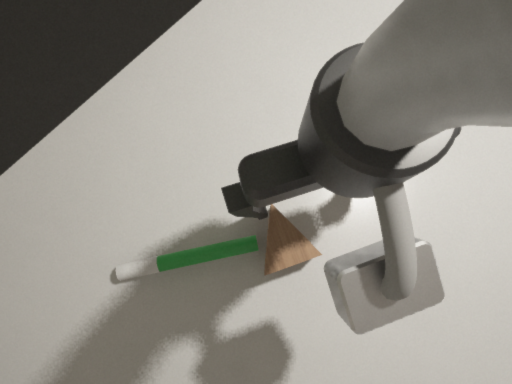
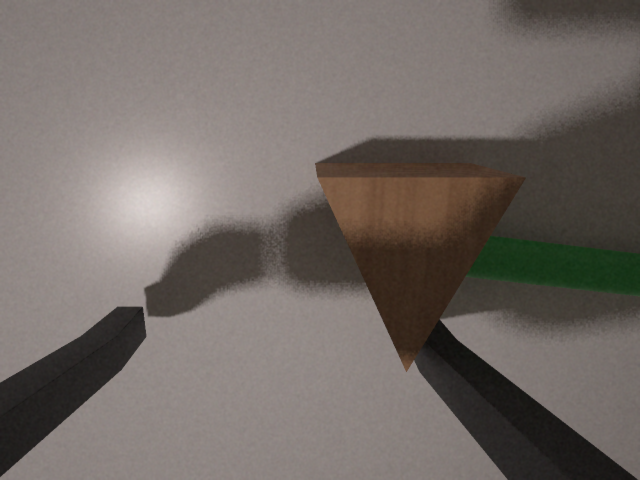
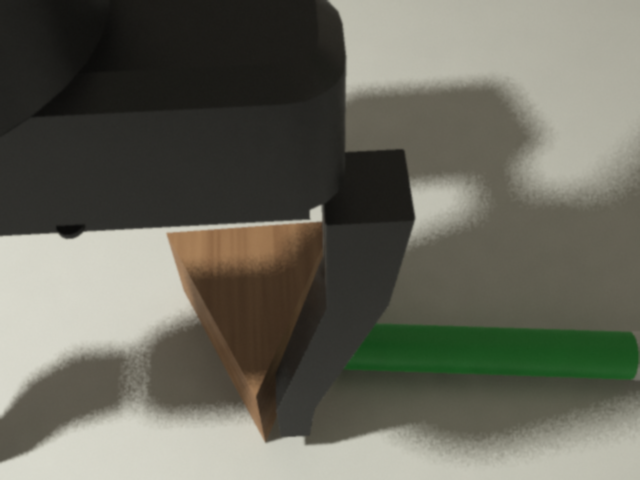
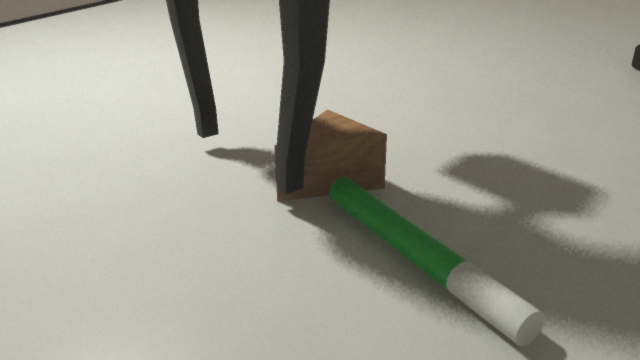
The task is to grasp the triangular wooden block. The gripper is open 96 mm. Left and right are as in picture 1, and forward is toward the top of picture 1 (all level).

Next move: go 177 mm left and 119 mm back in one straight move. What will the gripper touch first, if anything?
The marker
